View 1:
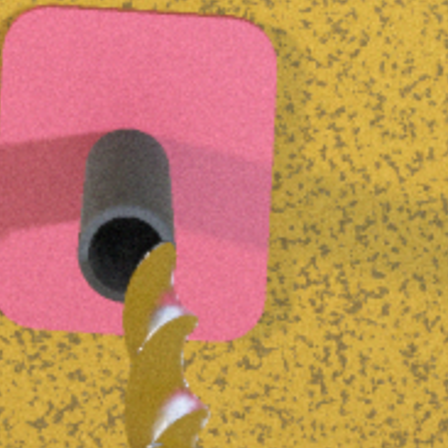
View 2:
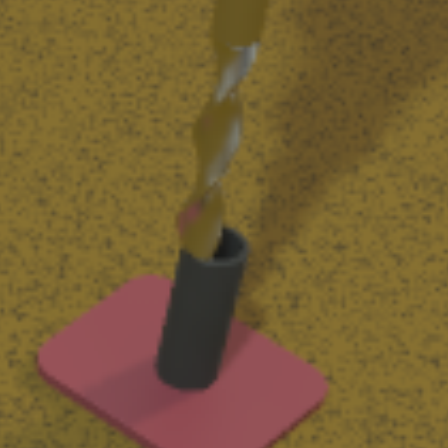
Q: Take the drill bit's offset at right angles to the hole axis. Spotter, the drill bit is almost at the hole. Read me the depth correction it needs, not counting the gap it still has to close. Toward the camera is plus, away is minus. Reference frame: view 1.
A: +3.1 mm

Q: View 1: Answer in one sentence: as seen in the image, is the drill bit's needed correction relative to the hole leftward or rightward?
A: Its needed correction is leftward.
